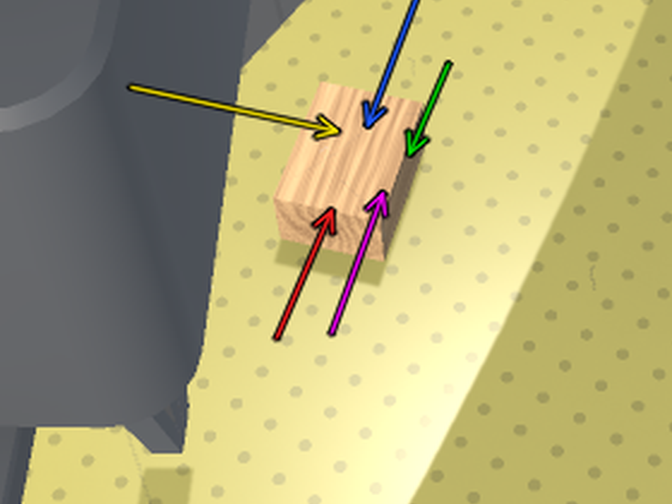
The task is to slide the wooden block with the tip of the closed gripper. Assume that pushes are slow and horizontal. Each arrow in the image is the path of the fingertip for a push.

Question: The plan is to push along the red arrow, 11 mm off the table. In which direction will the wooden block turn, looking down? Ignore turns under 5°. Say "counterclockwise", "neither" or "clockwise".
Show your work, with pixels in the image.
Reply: The push goes from [276, 338] to [331, 211].
In the image, it goes mostly up.
The center of mass is at [352, 170]. Projected to the push's height, it's at [351, 163].
The push's line passes through the center of mass.
Pushing up, through the center of mass, slides it with almost no turn.
Answer: neither
